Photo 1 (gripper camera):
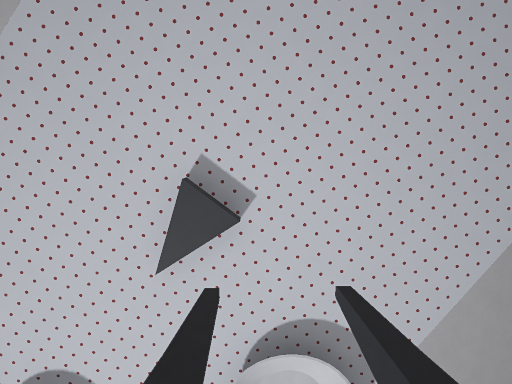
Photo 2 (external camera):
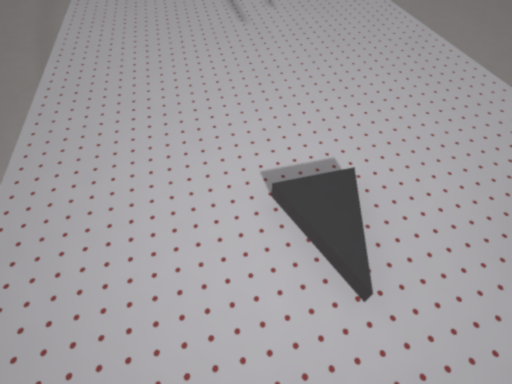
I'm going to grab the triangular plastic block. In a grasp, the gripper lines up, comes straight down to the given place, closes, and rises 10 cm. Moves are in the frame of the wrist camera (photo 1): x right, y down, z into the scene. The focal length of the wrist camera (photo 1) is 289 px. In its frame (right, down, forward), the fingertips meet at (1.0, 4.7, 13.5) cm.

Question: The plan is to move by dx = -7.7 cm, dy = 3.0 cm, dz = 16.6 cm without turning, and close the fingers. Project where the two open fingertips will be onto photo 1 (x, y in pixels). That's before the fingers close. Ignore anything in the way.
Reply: (165, 266) and (217, 265)

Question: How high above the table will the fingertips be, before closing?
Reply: 0.8 cm

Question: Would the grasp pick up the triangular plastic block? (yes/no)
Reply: no

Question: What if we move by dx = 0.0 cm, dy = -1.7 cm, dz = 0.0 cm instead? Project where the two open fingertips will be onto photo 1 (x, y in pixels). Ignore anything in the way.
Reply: (219, 256) and (335, 255)

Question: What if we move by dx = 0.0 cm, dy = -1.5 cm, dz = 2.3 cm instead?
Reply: (224, 249) and (323, 248)

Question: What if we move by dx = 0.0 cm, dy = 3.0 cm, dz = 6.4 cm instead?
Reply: (231, 303) and (309, 302)

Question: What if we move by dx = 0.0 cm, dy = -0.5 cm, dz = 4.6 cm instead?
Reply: (228, 258) and (315, 257)

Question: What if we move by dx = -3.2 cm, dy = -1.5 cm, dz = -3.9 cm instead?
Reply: (106, 288) and (270, 286)

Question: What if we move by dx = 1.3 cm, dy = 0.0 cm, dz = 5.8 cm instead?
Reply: (250, 262) and (331, 261)

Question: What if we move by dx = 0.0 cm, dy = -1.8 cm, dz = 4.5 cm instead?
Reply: (228, 238) and (315, 237)

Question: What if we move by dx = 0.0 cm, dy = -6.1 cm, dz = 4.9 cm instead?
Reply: (229, 170) and (314, 169)
